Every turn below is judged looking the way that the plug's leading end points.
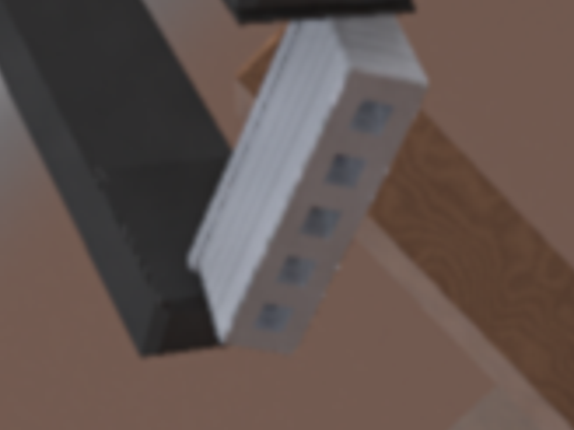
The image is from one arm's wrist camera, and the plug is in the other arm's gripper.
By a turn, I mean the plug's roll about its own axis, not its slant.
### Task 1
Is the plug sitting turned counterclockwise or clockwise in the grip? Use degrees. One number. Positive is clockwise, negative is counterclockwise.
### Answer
-8.5
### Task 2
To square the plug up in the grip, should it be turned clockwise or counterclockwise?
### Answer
clockwise
